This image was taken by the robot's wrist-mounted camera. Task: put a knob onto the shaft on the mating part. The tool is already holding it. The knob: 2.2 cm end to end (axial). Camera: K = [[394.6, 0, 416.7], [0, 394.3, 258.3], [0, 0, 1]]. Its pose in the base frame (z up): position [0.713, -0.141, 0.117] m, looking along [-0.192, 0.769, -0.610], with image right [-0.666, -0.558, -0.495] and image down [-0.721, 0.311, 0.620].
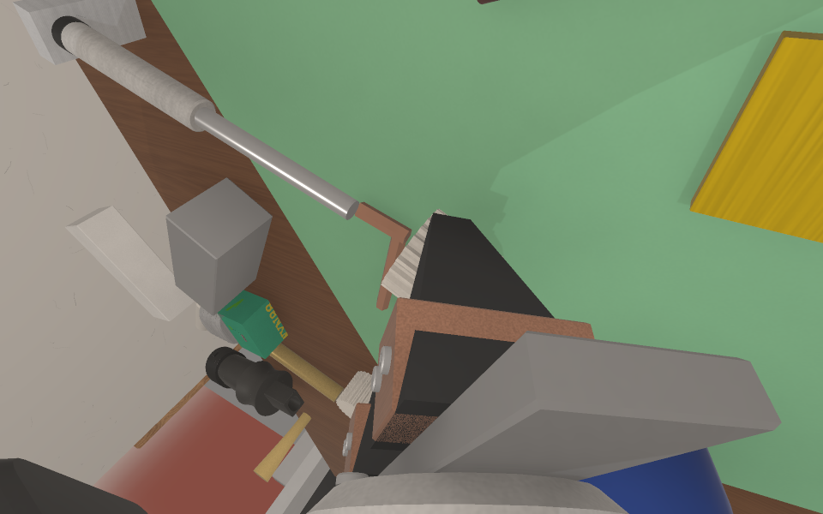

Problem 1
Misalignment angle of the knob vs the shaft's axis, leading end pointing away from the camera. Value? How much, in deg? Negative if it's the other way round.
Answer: -5.5
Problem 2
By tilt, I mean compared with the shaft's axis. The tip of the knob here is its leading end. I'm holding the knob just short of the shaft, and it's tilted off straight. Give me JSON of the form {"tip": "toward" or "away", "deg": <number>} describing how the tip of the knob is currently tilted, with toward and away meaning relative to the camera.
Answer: {"tip": "toward", "deg": 5.5}
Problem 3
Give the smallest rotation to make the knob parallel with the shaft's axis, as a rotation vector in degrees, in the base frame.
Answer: [0, 0, 7]
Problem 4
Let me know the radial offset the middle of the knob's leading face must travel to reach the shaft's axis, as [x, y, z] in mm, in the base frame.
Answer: [0.0, 0.0, -0.1]
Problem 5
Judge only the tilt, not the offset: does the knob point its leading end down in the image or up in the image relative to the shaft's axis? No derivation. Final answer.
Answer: Up
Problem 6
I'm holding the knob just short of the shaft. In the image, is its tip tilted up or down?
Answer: Up
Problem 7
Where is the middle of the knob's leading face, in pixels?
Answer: [410, 247]
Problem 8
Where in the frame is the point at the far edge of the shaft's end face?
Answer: [355, 212]
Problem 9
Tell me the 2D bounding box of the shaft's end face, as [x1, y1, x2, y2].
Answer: [345, 201, 359, 220]
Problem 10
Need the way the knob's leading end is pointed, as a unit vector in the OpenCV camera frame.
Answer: [-0.80, -0.60, 0.05]
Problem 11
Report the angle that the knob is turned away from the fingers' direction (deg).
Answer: 60.0 deg
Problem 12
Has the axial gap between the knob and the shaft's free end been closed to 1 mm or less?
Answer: No
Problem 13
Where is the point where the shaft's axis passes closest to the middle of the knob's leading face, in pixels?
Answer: [410, 246]
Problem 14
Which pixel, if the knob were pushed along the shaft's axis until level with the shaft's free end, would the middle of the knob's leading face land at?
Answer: [352, 210]
